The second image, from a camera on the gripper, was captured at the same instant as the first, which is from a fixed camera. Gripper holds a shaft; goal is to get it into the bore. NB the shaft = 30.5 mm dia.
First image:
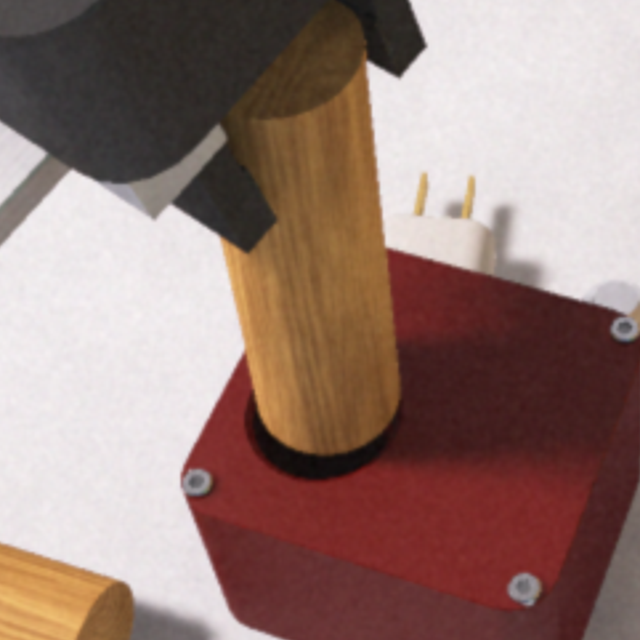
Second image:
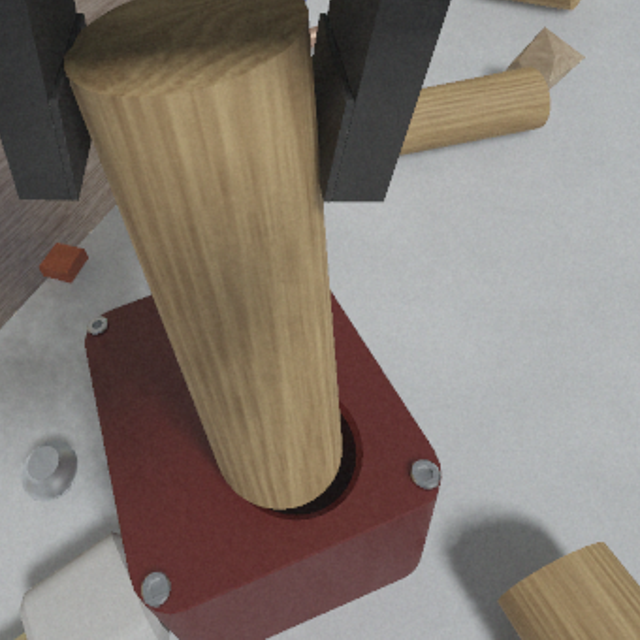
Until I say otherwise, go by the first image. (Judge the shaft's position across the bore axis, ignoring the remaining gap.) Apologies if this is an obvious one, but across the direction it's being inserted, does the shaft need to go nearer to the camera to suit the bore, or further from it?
nearer

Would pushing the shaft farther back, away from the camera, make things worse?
Yes

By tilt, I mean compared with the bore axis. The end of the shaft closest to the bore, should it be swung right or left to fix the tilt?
It should be swung right.

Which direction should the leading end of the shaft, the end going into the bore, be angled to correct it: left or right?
right

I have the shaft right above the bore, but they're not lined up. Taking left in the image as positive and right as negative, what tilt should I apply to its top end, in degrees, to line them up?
2°

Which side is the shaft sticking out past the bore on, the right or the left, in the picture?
right

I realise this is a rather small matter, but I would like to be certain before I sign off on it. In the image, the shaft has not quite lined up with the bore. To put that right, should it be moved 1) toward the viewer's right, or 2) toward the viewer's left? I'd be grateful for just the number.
2
